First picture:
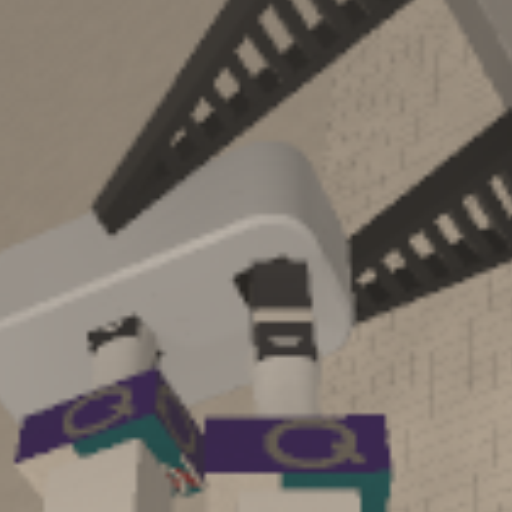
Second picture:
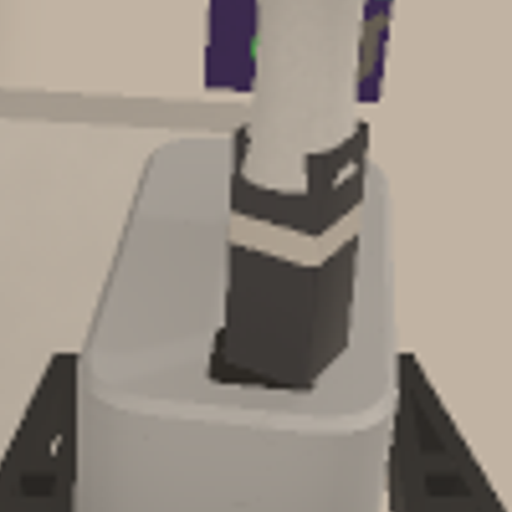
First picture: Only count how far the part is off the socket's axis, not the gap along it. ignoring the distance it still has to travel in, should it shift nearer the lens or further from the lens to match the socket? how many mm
further from the lens, 2 mm

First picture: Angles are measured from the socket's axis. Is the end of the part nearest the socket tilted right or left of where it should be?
left

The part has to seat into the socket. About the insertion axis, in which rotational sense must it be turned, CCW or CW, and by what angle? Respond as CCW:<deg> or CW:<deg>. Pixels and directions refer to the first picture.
CCW:26
